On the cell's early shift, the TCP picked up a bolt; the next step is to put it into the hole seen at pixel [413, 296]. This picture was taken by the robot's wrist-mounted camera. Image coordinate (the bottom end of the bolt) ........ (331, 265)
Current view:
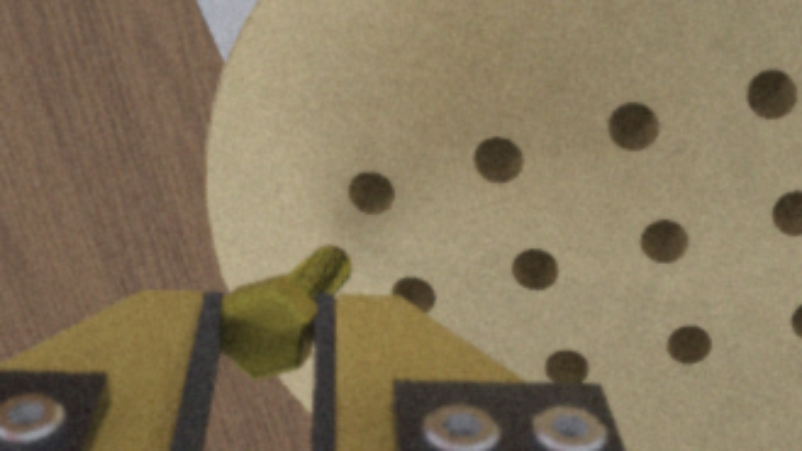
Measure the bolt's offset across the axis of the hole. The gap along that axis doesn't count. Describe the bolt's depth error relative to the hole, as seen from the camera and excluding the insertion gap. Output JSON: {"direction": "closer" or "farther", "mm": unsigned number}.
{"direction": "closer", "mm": 2.8}
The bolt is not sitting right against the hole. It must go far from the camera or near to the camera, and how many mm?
Far from the camera, by 2.8 mm.
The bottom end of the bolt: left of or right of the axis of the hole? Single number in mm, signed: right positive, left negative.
-11.9
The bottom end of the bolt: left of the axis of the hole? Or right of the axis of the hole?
Left
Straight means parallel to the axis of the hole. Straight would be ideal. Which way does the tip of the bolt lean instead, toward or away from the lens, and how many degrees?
Away from the lens, 15.2°
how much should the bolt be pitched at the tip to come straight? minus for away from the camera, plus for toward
+15.2°
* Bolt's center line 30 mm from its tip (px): (263, 331)
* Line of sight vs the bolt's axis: 18.8°
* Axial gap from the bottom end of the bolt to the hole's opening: 6.0 mm
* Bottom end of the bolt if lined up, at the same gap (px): (404, 319)
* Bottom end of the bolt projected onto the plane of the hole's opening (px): (342, 245)
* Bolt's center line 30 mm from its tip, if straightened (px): (258, 399)
